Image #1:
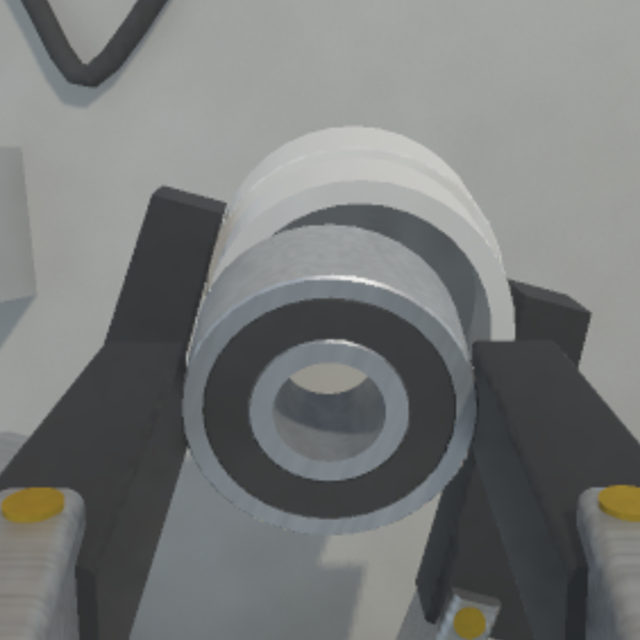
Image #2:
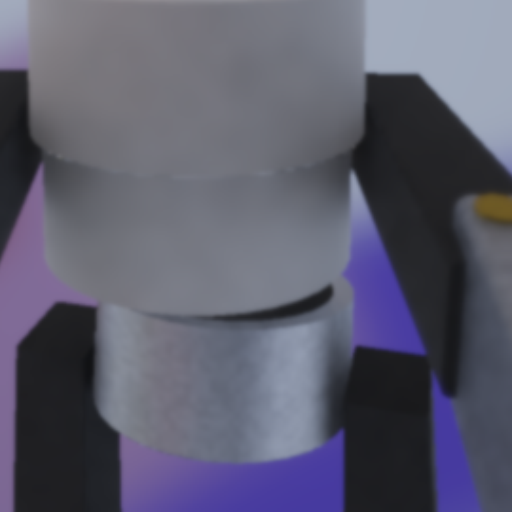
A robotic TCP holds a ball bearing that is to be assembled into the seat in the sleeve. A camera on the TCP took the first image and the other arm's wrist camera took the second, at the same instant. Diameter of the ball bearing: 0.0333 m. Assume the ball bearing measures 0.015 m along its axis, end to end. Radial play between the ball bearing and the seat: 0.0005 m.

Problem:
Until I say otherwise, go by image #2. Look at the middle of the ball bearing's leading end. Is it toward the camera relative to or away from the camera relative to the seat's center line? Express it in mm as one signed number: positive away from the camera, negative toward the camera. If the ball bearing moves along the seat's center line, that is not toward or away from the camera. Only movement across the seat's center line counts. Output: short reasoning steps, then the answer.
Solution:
Image #2: leading end at (225, 280), seat at (197, 241)
Image #1: leading end at (327, 349), seat at (358, 333)
Let g be the gap along the axis, d the offset away from image #2's camera, and s the offset to the right in image #2
s ≈ 3.7 mm
In image #2 it looks 5.0 mm out along the axis: 0.92 g - 0.39 d + 0.01 s = 5.0
In image #1 it looks 1.6 mm out along the axis: 0.34 g - 0.88 d - 0.33 s = 1.6
Solving: g = 4.8 mm, d = -1.3 mm
So: -1.3
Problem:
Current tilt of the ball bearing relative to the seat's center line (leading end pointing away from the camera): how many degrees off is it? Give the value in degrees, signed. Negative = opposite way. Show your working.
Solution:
Leading end at (225, 280)
10 mm back along its center line: (222, 357)
If it were straight, that would be at (225, 353)
The difference has a component of 5.1 px toward the camera
At about 4.09 px/mm, that's 5.1 / 4.09 = 1.2 mm
Its tail end leans asin(1.2 / 10) = 7° that way, so its leading end points away from the camera
So: 7
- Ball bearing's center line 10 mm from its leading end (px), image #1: (328, 390)
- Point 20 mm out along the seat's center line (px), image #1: (364, 395)
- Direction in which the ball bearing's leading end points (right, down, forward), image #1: [0.01, -0.35, 0.93]
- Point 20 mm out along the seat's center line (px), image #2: (197, 384)
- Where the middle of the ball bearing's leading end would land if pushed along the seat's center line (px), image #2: (225, 245)
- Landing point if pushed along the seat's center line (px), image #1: (327, 336)
